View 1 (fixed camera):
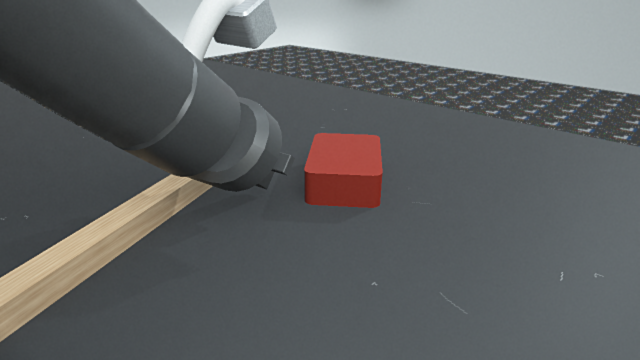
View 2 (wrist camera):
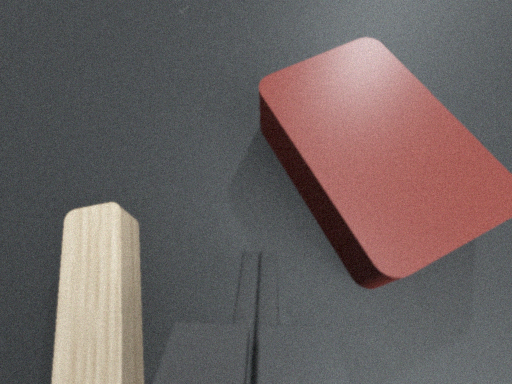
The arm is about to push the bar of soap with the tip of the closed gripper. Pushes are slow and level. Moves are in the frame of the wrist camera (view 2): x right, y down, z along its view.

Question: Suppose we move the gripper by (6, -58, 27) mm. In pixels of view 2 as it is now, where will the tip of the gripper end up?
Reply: (274, 115)

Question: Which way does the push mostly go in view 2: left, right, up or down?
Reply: up

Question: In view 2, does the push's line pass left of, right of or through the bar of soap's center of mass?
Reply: Left of it

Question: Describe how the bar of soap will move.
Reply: It slides, and turns clockwise by about 10° (seen from above).
